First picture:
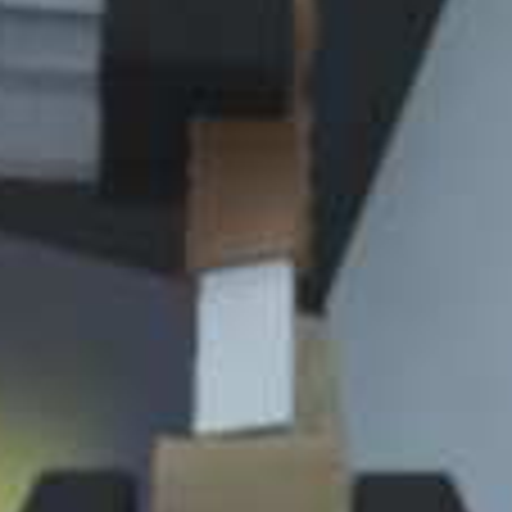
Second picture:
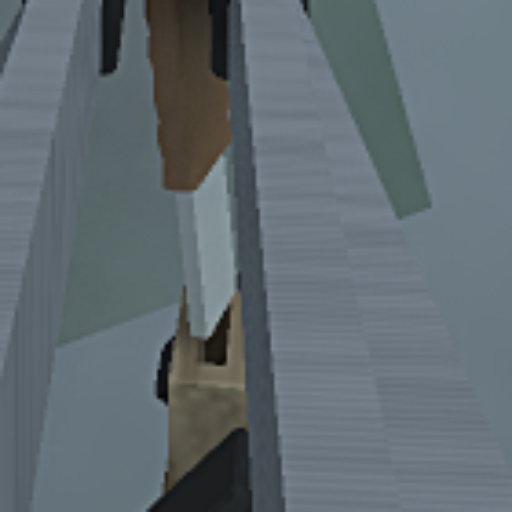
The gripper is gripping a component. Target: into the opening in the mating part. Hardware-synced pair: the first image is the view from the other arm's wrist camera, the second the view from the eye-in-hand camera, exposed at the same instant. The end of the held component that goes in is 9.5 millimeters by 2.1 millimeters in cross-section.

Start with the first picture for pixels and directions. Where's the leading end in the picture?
x=245, y=433

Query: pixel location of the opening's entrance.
x=245, y=457

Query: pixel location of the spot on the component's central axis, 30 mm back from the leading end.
x=248, y=194

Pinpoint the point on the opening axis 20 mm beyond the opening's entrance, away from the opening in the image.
x=247, y=278

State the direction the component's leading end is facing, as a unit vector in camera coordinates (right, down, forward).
[-0.02, 0.80, -0.60]

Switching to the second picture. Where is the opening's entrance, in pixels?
x=214, y=332

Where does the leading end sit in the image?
x=214, y=312

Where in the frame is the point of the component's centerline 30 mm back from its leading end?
x=190, y=73

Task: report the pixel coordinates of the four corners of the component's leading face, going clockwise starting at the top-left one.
x=220, y=287, x=235, y=290, x=208, y=339, x=192, y=335

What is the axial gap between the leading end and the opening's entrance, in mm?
2.5 mm

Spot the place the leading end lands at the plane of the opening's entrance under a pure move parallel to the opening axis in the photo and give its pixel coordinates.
x=214, y=332

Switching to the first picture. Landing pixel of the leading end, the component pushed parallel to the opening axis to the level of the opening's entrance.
x=245, y=457

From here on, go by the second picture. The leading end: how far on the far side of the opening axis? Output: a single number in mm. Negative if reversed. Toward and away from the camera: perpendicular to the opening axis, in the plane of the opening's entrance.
0.0

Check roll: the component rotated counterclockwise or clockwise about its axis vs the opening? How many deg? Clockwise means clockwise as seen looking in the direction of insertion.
Clockwise, 17°

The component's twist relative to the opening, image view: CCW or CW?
CW

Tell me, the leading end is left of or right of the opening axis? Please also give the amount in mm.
0.0 mm

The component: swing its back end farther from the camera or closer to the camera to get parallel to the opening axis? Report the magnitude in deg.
Closer, 1°

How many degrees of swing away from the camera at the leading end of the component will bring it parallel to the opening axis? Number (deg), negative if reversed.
1

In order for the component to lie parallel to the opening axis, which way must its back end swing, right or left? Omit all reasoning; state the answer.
Right

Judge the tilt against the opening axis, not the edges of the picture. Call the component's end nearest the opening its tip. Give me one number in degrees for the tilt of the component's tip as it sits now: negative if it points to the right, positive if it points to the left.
-6°

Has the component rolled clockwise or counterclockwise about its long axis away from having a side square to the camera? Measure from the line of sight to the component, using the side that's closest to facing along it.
Clockwise

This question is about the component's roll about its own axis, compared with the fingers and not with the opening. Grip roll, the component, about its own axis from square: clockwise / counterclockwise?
Clockwise
